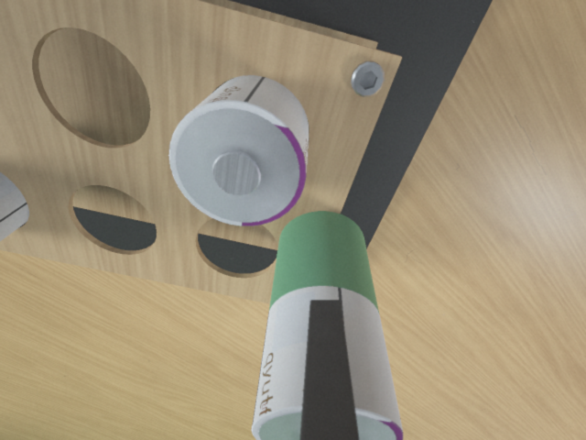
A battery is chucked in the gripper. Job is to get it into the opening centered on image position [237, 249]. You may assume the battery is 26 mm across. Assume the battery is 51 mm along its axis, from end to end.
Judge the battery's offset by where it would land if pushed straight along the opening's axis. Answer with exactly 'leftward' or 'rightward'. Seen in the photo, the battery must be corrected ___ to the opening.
leftward

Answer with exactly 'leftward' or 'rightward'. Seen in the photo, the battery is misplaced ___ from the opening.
rightward

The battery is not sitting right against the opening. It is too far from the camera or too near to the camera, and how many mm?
Too near to the camera, by 7.5 mm.

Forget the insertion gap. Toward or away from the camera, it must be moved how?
Away from the camera

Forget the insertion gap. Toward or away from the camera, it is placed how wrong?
Too much toward the camera
